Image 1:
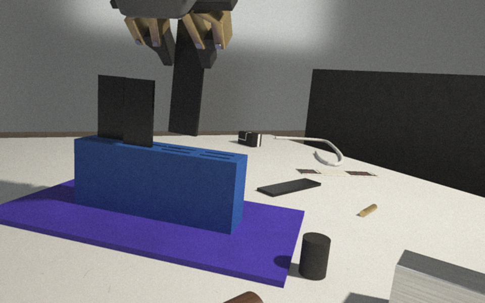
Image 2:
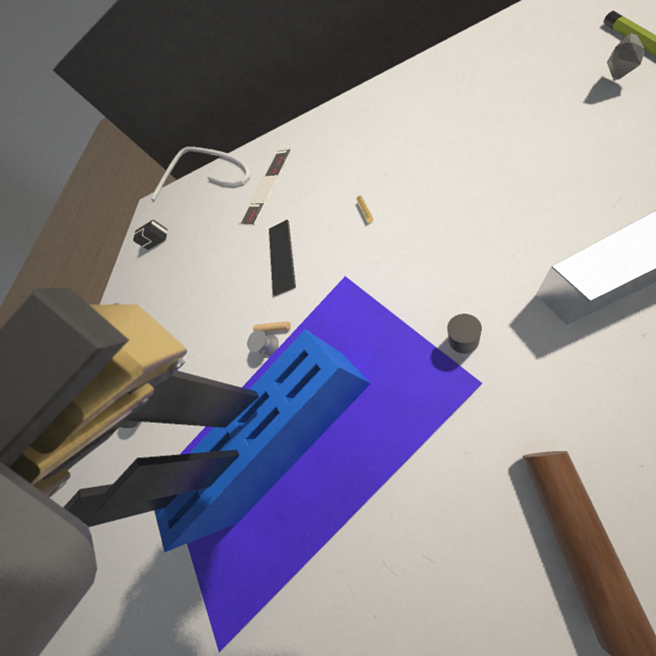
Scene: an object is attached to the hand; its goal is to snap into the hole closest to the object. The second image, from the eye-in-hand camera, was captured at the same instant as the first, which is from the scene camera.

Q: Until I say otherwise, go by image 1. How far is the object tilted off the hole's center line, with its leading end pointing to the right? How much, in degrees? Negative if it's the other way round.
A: -2

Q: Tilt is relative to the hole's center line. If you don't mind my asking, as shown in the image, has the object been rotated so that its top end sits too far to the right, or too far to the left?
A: Its top end sits 2° too far to the right.

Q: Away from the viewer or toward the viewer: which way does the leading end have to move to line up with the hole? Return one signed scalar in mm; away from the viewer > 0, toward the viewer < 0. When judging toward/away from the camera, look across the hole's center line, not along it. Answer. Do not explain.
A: +3.4

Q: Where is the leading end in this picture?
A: (182, 134)

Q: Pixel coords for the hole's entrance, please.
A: (181, 148)

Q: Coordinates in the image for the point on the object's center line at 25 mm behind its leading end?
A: (185, 103)

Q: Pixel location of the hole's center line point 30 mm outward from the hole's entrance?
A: (183, 112)

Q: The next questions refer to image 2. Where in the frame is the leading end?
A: (241, 409)

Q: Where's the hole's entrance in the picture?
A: (252, 409)

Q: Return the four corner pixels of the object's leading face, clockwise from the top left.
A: (223, 422), (256, 391), (259, 396), (225, 428)

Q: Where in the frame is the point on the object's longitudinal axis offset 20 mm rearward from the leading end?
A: (212, 404)

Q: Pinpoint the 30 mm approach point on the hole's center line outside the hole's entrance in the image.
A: (211, 405)

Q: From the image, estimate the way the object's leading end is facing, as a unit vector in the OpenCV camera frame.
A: [0.41, 0.38, 0.83]

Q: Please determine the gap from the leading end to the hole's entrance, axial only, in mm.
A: 12.6

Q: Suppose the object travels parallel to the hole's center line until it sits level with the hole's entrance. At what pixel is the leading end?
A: (256, 411)

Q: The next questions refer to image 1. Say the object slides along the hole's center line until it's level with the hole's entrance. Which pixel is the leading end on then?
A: (181, 149)

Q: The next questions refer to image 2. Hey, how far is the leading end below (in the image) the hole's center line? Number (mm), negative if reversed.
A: +0.6
